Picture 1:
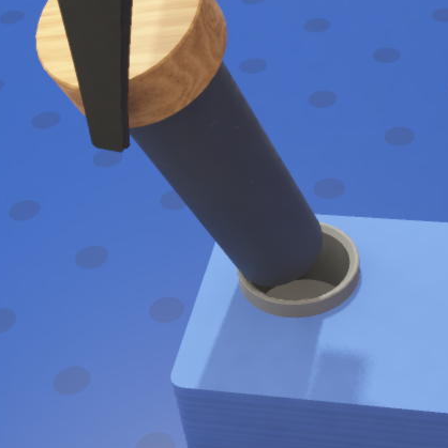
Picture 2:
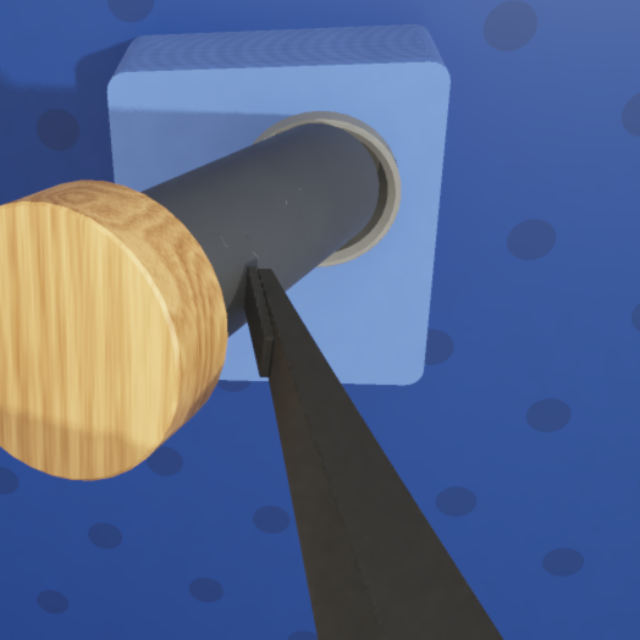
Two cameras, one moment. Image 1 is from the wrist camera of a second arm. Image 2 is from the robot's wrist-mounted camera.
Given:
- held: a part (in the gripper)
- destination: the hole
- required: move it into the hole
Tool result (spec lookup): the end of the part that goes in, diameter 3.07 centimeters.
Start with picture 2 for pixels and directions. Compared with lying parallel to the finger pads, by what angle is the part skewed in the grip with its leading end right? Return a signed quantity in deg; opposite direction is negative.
31
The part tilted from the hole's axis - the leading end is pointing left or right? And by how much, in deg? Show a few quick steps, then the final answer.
Leading end at [318, 184]
50 mm back along its center line: [238, 232]
If it were straight, that would be at [324, 281]
The difference has a component of 83.2 px left
At about 5.03 px/mm, that's 83.2 / 5.03 = 16.5 mm
Its back end leans asin(16.5 / 50) = 19° that way, so its leading end points right
Final answer: 19° right
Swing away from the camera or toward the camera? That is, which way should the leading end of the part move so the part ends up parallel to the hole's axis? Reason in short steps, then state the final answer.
Leading end at [318, 184]
50 mm back along its center line: [238, 232]
If it were straight, that would be at [324, 281]
The difference has a component of 45.5 px toward the camera
At about 4.41 px/mm, that's 45.5 / 4.41 = 10.3 mm
Its back end leans asin(10.3 / 50) = 12° that way, so its leading end points away from the camera
Final answer: toward
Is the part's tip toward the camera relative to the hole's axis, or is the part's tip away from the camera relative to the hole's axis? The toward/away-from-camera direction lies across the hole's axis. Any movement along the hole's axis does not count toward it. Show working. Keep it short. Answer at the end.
Picture 2: leading end at [318, 184], hole at [317, 196]
Picture 1: leading end at [279, 246], hole at [297, 259]
Let g be the gap along the axis, d the offset away from picture 2's camera, and s the offset to the right in picture 2
s ≈ 0.4 mm
In picture 2 it looks -3.0 mm out along the axis: 0.4 g + 0.92 d = -3.0
In picture 1 it looks 4.8 mm out along the axis: 0.73 g - 0.11 d + 0.68 s = 4.8
Solving: g = 5.4 mm, d = -5.6 mm
Final answer: toward
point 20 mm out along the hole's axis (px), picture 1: [293, 214]
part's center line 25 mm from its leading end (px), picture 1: [254, 210]
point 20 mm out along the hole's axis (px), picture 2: [319, 230]
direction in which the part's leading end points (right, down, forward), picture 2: [0.51, -0.28, 0.81]
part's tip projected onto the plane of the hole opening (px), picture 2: [318, 176]
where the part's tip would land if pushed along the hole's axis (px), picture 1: [281, 258]
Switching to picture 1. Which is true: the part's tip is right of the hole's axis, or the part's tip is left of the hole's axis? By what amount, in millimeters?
5.4 mm left
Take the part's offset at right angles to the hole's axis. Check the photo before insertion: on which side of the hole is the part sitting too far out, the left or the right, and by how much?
The left, 5.4 mm
